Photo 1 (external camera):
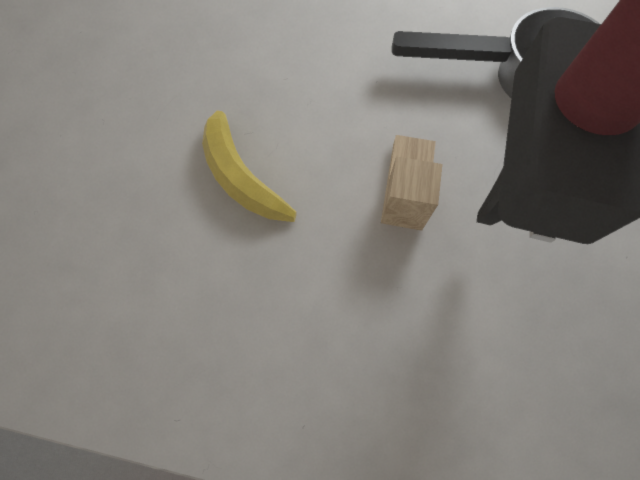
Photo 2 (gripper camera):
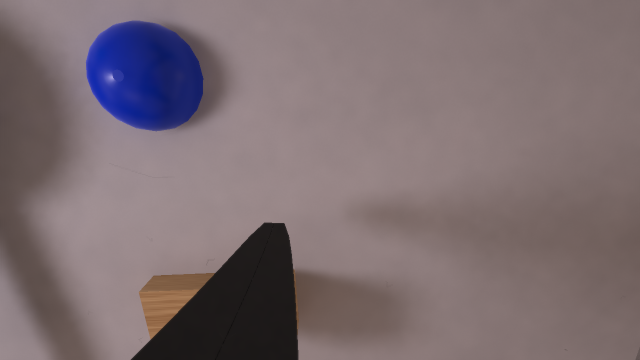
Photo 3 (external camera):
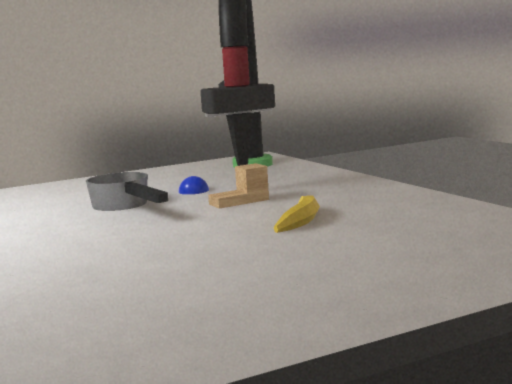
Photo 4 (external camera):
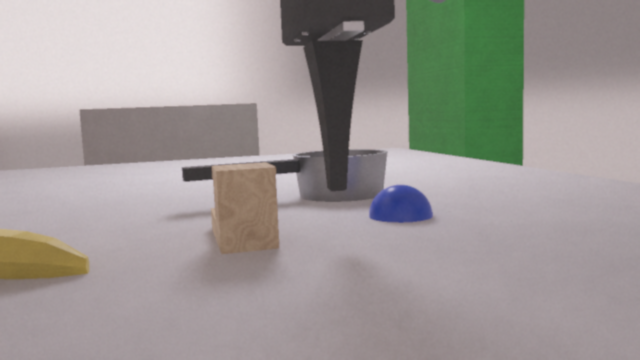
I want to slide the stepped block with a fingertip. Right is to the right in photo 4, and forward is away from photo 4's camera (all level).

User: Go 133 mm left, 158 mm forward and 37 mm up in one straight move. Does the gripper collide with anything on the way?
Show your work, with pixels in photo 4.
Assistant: Path of the gripper's tip: (337, 190) to (201, 138)
Height above the table: 39 mm to 75 mm
Nothing is in the way.
Answer: No.
